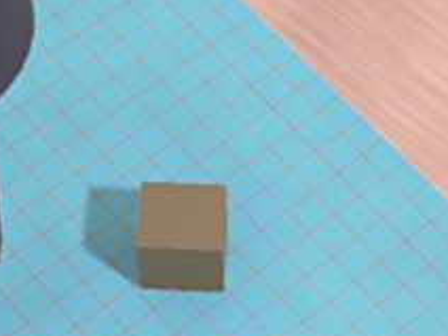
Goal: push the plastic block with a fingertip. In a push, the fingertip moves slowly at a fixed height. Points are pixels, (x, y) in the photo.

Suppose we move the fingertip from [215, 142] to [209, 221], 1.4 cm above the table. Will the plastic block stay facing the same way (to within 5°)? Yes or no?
No
